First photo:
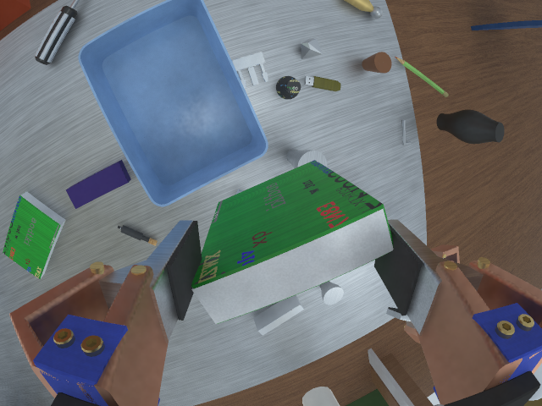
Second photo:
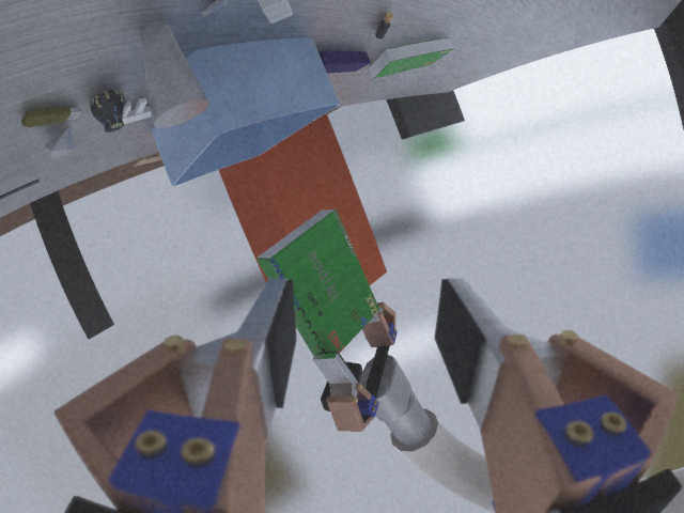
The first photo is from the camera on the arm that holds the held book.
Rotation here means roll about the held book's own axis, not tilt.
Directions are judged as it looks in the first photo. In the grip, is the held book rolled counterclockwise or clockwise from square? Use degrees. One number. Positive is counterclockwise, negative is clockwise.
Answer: 23.3
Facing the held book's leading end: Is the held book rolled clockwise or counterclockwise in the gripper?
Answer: clockwise
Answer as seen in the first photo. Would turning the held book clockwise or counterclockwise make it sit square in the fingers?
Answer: clockwise
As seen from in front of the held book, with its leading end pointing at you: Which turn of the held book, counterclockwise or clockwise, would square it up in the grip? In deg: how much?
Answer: counterclockwise, 23.3°
